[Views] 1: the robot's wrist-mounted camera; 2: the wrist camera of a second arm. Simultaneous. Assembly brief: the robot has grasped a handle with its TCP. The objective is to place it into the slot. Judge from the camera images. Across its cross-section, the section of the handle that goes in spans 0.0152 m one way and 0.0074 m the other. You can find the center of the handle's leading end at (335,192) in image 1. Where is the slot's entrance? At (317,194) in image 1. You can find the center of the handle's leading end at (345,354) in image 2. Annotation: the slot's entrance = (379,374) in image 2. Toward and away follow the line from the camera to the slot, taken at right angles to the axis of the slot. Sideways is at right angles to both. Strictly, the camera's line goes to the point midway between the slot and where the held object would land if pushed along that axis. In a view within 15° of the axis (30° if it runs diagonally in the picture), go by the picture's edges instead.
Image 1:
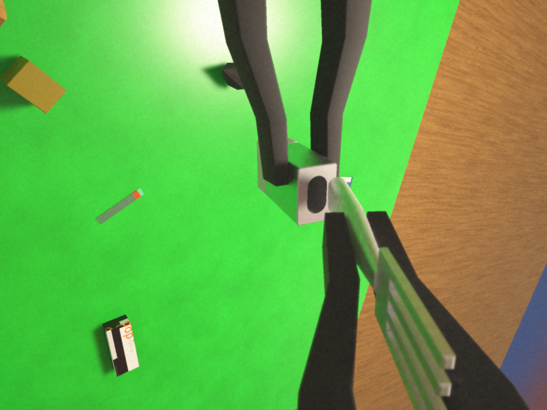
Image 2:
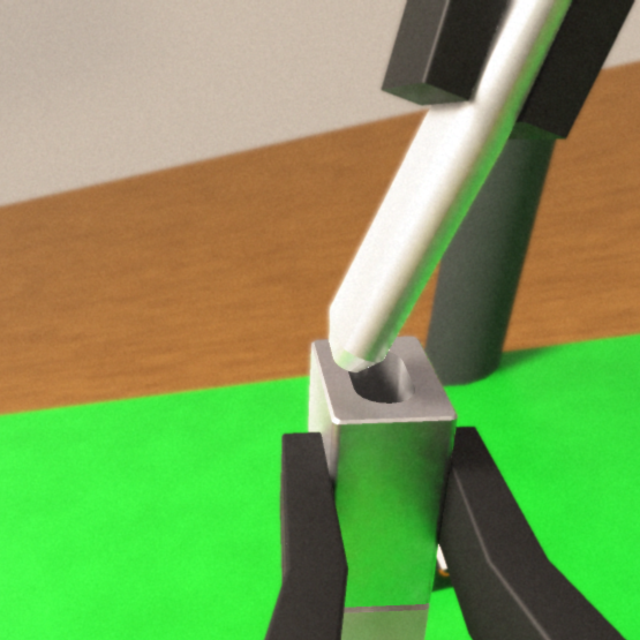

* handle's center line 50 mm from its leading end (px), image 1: (362,244)
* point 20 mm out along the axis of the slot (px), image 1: (342,213)
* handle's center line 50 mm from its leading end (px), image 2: (529,6)
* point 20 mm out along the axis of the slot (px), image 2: (389,250)
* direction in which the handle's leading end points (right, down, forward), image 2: [-0.34, 0.77, 0.54]
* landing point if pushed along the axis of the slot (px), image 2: (343,383)
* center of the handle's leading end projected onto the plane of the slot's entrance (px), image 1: (329,188)

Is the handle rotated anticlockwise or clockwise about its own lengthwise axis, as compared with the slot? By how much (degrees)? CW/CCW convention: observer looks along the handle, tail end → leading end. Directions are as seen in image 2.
0°

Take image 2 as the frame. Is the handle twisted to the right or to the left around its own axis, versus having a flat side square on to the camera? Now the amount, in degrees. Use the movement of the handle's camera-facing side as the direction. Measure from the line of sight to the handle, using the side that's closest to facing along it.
right, 22°

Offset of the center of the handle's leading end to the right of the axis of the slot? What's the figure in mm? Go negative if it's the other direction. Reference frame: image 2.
-5

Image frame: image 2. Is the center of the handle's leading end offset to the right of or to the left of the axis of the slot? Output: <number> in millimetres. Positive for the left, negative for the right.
+5

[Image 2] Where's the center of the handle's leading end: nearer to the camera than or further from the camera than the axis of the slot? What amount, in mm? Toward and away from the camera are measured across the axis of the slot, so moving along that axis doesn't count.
nearer, 3 mm

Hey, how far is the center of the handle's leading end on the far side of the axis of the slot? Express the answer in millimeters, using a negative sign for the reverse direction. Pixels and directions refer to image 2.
-3
